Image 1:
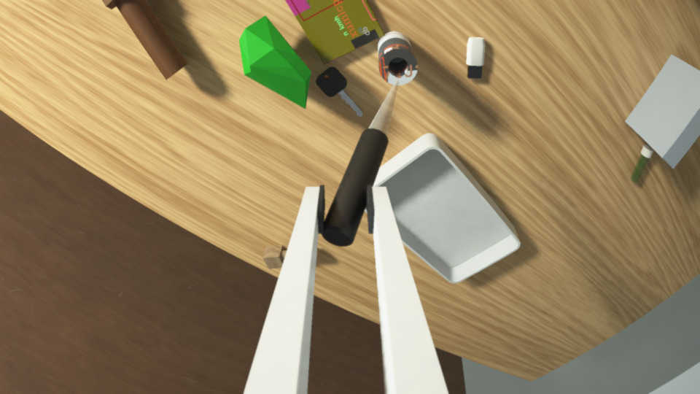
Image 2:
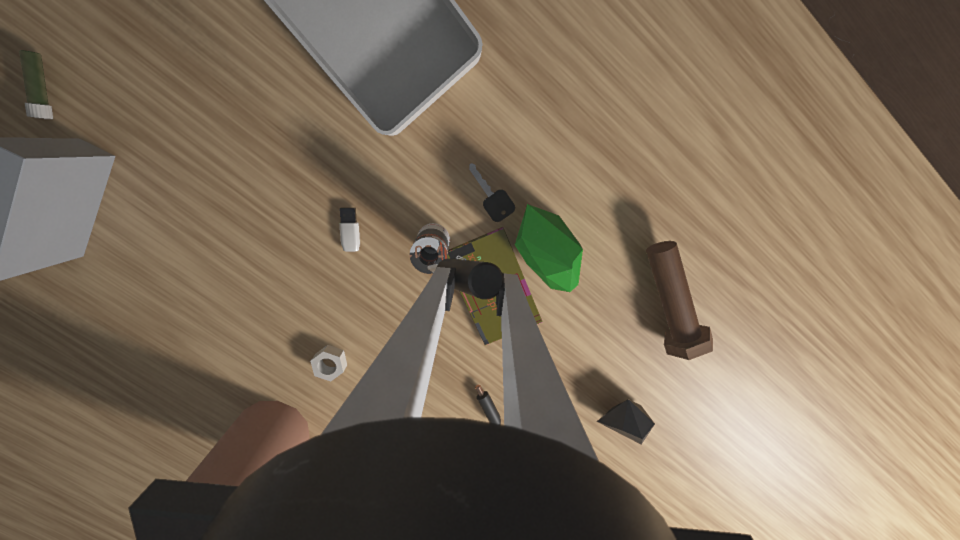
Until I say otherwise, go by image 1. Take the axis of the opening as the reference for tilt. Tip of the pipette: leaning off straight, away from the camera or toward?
Toward

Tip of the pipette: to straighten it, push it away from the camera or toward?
Away

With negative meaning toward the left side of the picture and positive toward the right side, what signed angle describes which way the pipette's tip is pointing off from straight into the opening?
+17°

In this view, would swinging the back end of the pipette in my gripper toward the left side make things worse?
Yes

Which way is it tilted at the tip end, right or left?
right

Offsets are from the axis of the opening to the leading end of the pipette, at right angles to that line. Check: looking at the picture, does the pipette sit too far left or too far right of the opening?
Too far left

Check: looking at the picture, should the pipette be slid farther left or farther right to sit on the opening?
Farther right

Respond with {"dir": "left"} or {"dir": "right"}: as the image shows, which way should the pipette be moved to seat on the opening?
{"dir": "right"}
